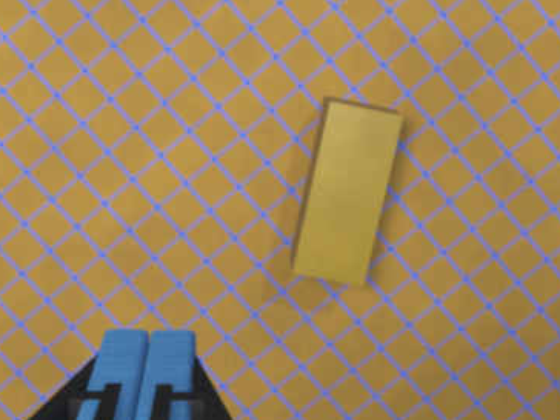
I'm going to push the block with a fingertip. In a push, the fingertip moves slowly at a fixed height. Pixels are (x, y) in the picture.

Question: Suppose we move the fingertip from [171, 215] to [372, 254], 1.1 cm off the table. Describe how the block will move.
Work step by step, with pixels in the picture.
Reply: In the picture, it goes mostly right.
The center of mass is at [343, 190].
The push's line passes below the center of mass.
Pushing right, below the center of mass, turns it counterclockwise.
Answer: It slides, and turns counterclockwise by about 45° (seen from above).
